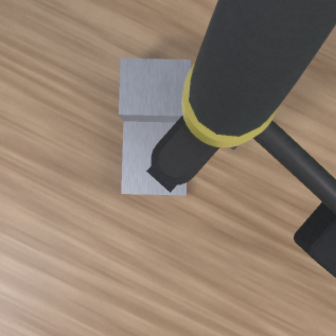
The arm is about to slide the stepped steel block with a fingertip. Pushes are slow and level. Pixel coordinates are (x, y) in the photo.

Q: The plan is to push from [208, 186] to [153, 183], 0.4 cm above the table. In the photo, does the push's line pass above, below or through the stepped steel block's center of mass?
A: Below it

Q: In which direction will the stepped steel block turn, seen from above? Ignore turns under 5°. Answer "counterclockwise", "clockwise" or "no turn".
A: clockwise
